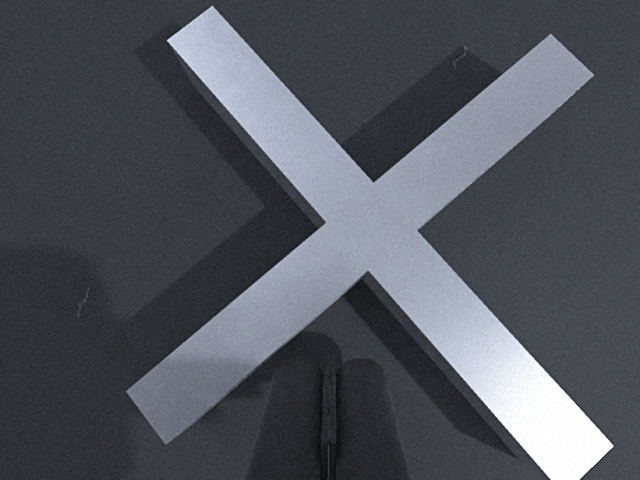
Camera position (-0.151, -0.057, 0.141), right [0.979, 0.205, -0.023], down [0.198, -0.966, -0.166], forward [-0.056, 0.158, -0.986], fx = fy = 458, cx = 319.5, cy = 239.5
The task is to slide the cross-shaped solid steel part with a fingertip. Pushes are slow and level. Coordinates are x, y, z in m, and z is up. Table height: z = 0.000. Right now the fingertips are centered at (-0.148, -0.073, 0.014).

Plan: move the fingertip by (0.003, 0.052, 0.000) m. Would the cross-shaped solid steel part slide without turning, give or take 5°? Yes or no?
Yes

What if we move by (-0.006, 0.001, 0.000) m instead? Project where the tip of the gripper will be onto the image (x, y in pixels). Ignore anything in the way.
(309, 368)

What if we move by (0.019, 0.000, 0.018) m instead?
(411, 406)

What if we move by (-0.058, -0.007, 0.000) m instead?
(115, 357)
